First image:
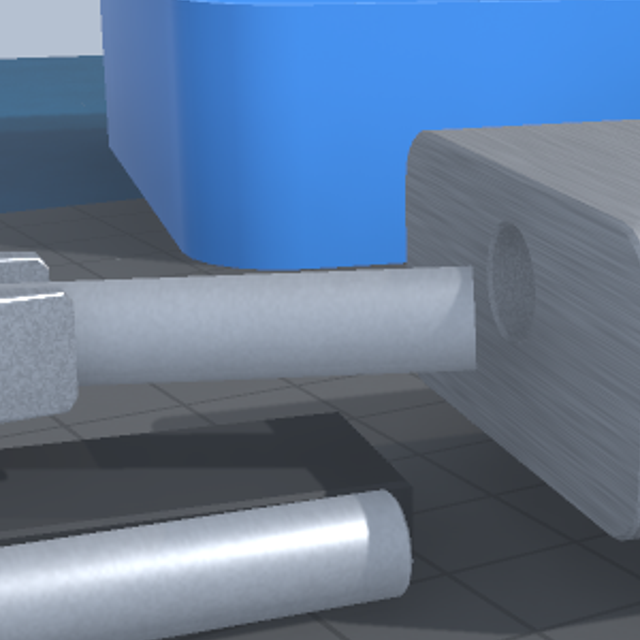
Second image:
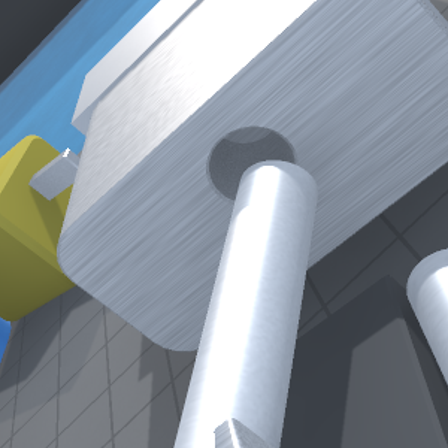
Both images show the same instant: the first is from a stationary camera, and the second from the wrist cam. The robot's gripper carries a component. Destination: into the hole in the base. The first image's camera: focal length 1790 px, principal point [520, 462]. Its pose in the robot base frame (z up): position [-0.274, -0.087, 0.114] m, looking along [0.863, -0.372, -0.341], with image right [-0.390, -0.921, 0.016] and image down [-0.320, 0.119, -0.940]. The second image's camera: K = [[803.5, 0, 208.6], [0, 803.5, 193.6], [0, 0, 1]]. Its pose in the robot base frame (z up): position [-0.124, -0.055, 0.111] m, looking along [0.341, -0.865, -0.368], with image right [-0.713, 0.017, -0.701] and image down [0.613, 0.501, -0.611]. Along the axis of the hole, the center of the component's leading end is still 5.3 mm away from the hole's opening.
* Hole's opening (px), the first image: [510, 283]
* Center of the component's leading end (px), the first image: [474, 318]
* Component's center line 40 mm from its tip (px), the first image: [119, 332]
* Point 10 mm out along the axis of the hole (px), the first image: [428, 290]
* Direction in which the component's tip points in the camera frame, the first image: [1.00, -0.04, 0.04]
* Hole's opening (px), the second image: [252, 168]
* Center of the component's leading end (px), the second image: [278, 189]
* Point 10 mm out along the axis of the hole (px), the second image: [256, 201]
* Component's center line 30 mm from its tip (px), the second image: [244, 358]
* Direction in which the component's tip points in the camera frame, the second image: [0.20, -0.71, 0.68]
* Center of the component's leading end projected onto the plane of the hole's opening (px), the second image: [275, 172]
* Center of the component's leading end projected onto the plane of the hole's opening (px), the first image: [516, 314]
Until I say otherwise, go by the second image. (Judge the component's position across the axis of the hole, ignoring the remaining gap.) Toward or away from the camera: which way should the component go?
Toward the camera
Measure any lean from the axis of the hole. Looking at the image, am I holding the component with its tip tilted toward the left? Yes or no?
No
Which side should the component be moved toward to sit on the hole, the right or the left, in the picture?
left
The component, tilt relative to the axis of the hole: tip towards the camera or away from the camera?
Towards
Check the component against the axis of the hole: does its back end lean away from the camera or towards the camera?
Away
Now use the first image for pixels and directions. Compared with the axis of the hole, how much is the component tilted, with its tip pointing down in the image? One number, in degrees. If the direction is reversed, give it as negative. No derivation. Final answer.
3
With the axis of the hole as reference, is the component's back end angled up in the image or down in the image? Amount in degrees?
Up, 3 degrees
